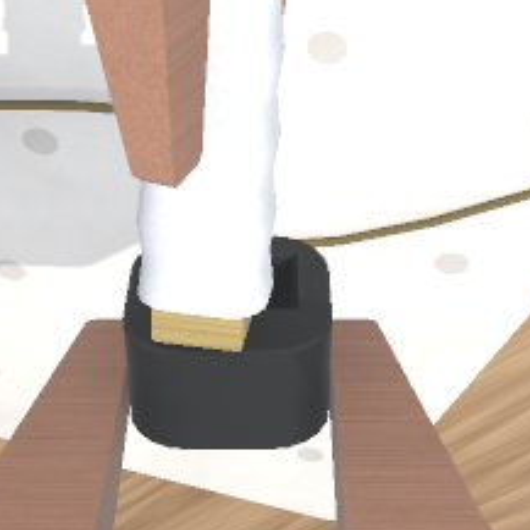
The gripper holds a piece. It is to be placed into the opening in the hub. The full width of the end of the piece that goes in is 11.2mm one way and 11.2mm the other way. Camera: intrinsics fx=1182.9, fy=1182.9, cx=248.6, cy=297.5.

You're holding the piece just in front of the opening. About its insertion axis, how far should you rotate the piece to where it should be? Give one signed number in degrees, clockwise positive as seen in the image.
-9°

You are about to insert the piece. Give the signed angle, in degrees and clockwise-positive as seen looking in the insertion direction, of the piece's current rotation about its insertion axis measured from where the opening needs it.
+9°

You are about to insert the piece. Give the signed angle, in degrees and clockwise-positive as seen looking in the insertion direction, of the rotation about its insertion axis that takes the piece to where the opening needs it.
-9°

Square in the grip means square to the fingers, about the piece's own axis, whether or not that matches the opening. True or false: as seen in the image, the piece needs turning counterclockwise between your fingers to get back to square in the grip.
False

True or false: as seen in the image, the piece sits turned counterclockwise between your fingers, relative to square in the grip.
True

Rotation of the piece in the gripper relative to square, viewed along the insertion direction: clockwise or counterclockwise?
Counterclockwise

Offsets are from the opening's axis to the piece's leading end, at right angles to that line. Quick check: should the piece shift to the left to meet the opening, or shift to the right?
It should shift to the right.

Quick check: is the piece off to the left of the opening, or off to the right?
It's off to the left.

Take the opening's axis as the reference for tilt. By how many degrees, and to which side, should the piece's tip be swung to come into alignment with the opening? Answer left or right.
2 degrees, right

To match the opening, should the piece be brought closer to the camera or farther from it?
Farther

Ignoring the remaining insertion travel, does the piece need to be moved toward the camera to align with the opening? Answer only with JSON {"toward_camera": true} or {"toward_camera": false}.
{"toward_camera": false}

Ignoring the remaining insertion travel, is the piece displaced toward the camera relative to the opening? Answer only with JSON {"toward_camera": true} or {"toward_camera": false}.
{"toward_camera": true}
